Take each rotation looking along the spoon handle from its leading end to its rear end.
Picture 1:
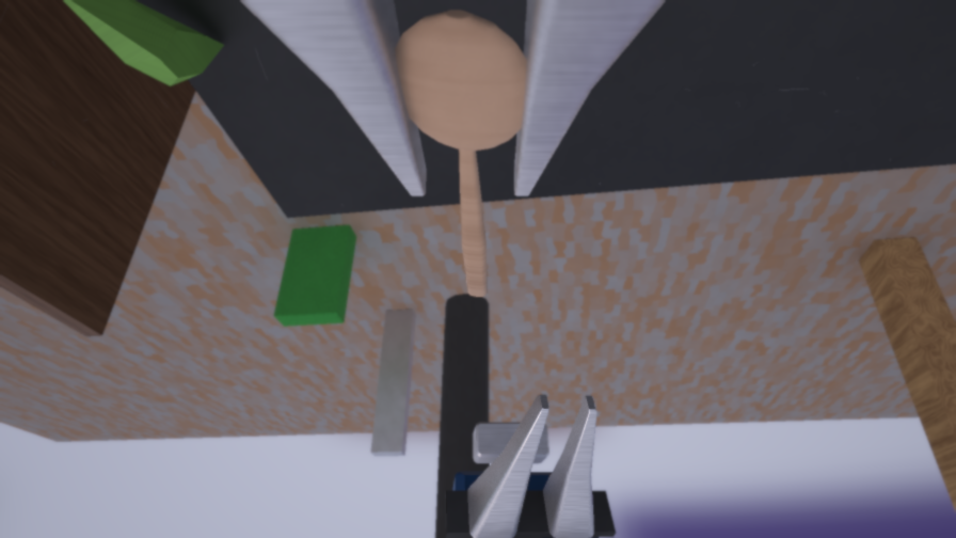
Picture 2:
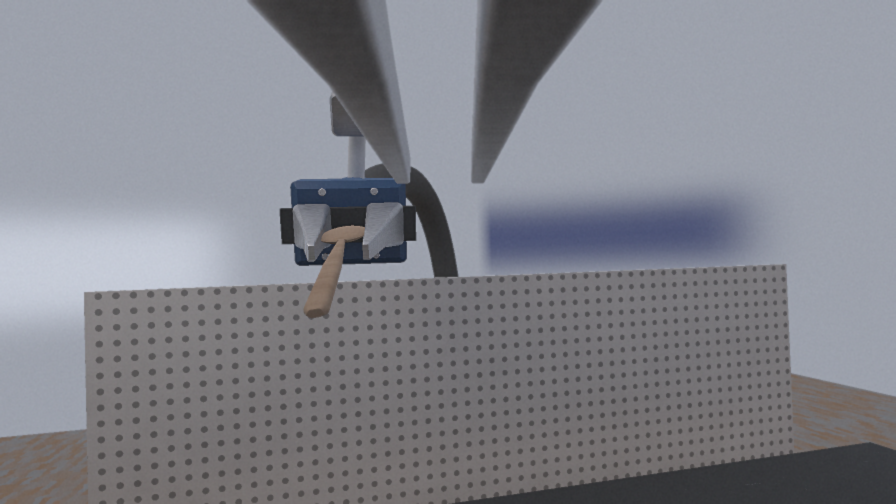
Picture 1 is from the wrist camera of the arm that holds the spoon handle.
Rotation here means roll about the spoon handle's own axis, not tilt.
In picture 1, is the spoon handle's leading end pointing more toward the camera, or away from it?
Away
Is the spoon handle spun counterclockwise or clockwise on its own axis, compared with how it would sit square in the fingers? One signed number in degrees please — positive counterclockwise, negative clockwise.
+6
